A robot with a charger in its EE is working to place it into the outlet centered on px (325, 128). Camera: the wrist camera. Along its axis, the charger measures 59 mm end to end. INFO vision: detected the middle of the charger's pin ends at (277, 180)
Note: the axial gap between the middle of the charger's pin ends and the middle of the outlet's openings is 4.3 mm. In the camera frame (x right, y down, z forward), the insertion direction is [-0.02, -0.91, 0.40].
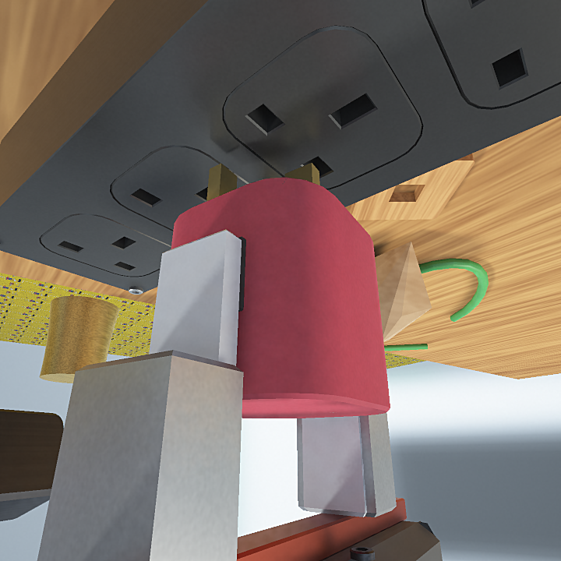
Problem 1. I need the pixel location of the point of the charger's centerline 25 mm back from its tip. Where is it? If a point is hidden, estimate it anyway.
(277, 265)
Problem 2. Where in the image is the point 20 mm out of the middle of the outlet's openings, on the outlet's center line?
(331, 196)
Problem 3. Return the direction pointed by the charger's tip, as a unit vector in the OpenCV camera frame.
[0.00, -0.92, 0.39]
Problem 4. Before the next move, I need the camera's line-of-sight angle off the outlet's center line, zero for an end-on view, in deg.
45
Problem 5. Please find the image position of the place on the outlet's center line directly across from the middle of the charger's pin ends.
(326, 142)
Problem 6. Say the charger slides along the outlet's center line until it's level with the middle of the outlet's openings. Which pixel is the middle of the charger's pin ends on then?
(277, 168)
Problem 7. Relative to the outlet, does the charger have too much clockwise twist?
Yes.
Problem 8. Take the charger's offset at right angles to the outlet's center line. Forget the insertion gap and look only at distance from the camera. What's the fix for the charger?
Move it toward the camera.
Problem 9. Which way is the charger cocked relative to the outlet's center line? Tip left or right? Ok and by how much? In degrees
1 deg right
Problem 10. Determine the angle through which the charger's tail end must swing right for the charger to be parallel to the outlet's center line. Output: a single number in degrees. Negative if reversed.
1
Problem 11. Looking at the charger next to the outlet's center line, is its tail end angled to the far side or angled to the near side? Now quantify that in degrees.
1 deg to the far side
